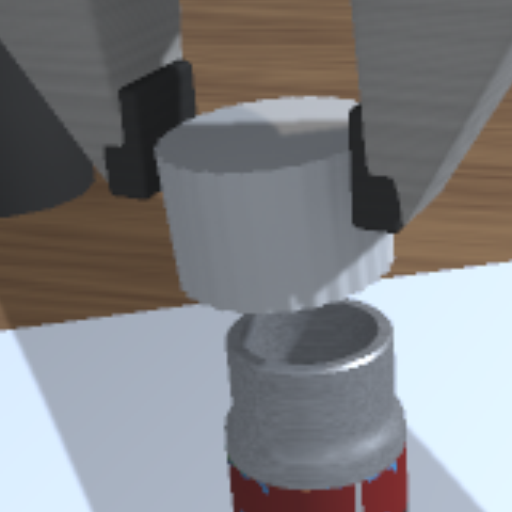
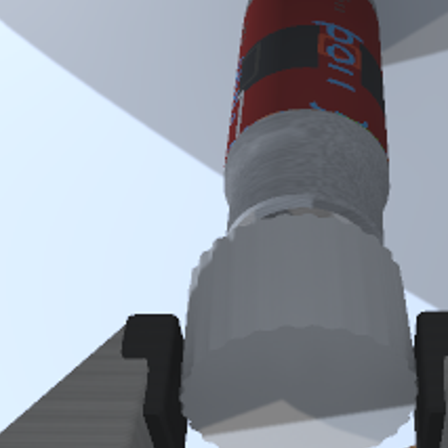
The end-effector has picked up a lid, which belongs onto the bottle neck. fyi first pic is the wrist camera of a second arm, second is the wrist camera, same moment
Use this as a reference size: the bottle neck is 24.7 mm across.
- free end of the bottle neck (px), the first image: x=309, y=330
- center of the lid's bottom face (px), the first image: x=286, y=264
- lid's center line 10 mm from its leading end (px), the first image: x=276, y=194
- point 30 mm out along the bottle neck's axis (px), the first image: x=296, y=128
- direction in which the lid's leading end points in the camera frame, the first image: [0.12, 0.84, 0.52]
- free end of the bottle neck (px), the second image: x=304, y=255
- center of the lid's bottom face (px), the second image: x=296, y=292
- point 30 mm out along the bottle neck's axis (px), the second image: x=300, y=421
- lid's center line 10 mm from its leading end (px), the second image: x=298, y=349
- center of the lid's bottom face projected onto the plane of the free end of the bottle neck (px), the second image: x=298, y=225
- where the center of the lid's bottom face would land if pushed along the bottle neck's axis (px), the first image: x=292, y=351
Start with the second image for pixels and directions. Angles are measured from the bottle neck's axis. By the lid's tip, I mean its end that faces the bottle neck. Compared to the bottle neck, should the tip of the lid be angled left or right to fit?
Right.
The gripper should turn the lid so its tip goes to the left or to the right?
So the tip goes to the right.
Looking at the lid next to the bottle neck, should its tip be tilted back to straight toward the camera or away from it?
Its tip should be tilted back toward the camera.
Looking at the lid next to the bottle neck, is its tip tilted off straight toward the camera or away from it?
Its tip is tilted off away from the camera.
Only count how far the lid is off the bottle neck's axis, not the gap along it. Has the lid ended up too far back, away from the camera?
No
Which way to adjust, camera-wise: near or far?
Far.
